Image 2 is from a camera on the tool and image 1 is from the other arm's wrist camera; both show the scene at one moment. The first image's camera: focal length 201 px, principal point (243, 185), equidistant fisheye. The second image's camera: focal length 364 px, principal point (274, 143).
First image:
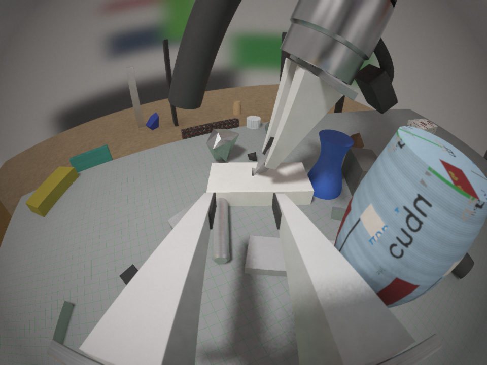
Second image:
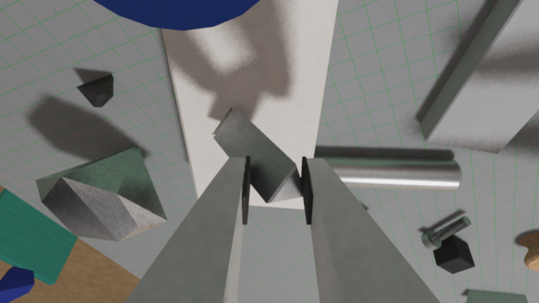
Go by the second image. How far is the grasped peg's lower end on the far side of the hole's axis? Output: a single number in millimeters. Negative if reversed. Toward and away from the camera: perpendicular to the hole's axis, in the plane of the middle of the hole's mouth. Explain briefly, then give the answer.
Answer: The second image: tip at (231, 125), hole at (232, 126)
The first image: tip at (259, 169), hole at (256, 171)
Let g be the gap along the axis, d the offset away from the second image's camera, and s the offset to the right in the second image
s ≈ -0.5 mm
In the second image it looks -0.2 mm out along the axis: 0.7 g + 0.72 d = -0.2
In the first image it looks 3.3 mm across the axis (right is positive): -0.99 d - 0.12 s = 3.3
Solving: g = 3.1 mm, d = -3.3 mm
So: -3.3
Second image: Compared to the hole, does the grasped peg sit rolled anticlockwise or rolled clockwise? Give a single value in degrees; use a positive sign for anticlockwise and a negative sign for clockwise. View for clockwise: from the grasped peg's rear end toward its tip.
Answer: -13
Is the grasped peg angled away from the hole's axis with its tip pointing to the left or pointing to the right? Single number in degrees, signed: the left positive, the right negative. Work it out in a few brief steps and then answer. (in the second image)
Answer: Tip at (231, 125)
30 mm back along its center line: (268, 165)
If it were straight, that would be at (217, 188)
The difference has a component of 44.2 px to the right
At about 3.08 px/mm, that's 44.2 / 3.08 = 14.4 mm
Its rear end leans asin(14.4 / 30) = 29° that way, so its tip points to the left
So: 29
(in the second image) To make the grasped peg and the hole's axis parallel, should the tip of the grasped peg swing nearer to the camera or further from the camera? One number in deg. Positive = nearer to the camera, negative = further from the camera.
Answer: 22
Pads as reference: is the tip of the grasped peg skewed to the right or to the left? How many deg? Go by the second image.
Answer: 28 degrees left
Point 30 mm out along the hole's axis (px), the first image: (257, 149)
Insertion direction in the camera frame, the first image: [0.00, 0.76, 0.65]
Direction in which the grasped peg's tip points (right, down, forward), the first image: [-0.23, 0.28, 0.93]
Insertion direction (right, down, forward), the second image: [0.07, -0.71, 0.70]
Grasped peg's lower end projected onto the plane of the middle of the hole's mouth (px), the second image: (232, 120)
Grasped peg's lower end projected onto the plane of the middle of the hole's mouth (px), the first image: (259, 171)
